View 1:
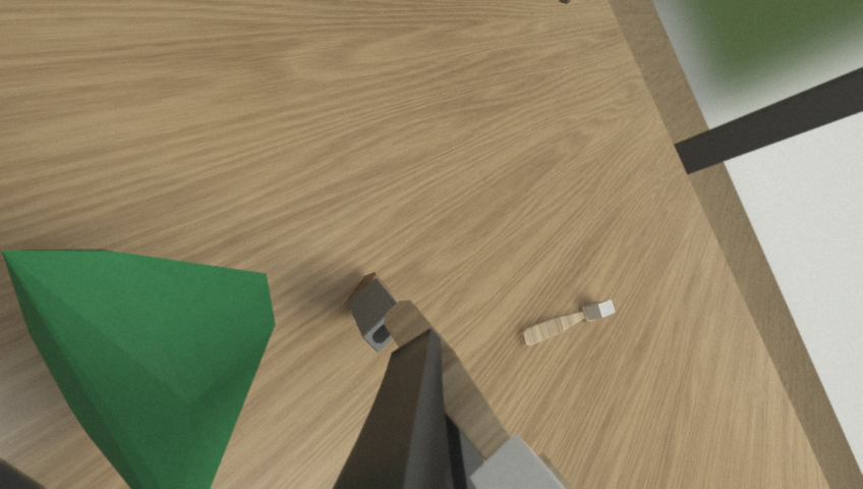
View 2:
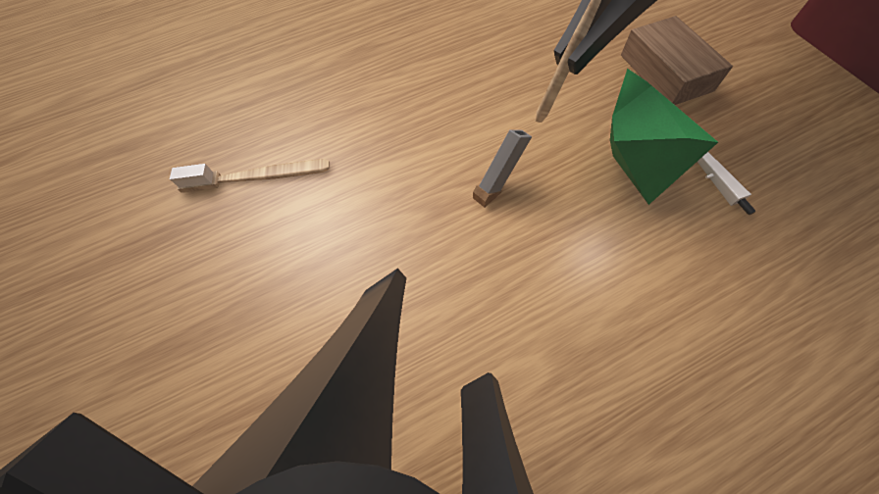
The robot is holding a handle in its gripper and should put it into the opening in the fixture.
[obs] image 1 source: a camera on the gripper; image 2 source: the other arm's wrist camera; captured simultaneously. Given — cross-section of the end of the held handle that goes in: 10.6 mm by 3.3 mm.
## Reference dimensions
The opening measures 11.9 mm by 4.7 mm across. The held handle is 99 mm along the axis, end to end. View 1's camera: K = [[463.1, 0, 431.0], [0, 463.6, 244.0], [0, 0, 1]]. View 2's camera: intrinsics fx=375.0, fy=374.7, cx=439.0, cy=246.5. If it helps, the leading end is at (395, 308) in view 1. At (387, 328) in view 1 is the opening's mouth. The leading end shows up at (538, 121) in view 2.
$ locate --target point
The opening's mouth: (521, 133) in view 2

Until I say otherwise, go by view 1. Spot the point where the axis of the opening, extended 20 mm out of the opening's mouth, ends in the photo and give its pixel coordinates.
(402, 352)
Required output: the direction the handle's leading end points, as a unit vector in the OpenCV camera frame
[-0.34, -0.25, 0.91]
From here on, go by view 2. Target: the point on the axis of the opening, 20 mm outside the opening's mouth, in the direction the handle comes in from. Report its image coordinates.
(540, 98)
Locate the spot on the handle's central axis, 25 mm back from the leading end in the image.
(562, 71)
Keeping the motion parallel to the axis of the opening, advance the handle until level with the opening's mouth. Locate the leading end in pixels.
(527, 140)
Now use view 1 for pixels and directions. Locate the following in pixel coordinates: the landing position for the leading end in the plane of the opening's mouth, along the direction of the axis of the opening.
(387, 298)
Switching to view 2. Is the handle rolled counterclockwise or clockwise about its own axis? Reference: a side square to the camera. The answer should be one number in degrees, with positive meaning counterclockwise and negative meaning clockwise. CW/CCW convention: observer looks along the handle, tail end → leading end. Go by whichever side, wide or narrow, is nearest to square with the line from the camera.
-22
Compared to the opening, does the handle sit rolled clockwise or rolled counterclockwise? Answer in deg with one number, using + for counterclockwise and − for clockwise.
-1
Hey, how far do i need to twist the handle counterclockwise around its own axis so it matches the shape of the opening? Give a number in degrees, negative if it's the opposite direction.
+1
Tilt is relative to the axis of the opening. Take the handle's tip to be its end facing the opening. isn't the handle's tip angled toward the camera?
yes
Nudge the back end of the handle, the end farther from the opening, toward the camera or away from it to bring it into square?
Toward the camera
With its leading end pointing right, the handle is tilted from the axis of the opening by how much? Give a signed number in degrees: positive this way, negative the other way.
+5
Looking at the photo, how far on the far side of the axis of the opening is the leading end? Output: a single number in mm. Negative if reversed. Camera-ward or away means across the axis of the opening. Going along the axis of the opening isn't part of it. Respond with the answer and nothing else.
-9.0
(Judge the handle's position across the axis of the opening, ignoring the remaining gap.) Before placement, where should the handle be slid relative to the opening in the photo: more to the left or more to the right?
It should be slid more to the left.
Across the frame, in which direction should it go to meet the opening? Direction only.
left
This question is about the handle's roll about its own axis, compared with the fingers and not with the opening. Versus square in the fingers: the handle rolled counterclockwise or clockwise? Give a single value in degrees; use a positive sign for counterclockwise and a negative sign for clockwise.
0
